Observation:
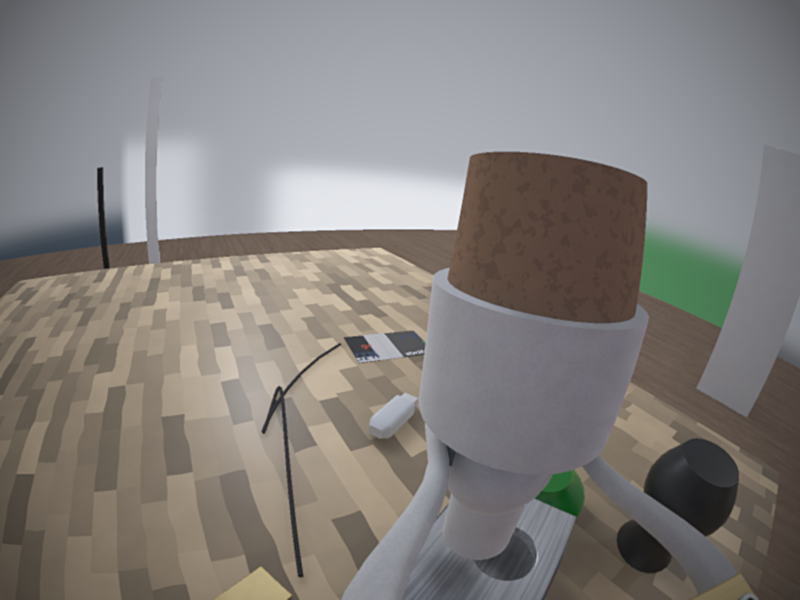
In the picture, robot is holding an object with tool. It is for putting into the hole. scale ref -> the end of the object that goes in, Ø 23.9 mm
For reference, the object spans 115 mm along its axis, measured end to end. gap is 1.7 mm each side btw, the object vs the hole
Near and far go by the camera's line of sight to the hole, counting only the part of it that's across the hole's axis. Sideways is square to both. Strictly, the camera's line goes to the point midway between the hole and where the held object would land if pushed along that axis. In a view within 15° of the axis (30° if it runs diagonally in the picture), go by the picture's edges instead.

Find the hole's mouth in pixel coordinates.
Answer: (505, 551)
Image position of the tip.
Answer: (475, 534)
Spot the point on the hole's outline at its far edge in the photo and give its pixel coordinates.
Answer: (517, 528)
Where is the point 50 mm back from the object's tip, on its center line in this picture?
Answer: (512, 423)
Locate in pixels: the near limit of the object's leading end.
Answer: (460, 556)
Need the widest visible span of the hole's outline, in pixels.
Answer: 66 px
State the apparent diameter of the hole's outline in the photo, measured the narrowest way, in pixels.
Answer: 54 px
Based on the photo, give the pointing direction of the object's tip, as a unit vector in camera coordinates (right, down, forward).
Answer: [-0.08, 0.96, 0.28]
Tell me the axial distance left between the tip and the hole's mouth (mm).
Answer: 17.6 mm
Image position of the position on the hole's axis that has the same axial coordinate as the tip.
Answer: (520, 528)
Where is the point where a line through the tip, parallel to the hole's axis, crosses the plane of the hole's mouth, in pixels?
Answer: (463, 556)
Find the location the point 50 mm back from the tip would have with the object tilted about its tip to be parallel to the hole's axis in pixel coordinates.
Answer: (521, 432)
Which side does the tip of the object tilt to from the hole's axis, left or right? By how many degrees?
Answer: Right, 4°
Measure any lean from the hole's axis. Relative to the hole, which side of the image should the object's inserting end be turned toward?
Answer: Left
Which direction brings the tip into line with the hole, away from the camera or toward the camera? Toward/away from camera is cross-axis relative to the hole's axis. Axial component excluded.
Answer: Away
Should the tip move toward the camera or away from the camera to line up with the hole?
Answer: Away
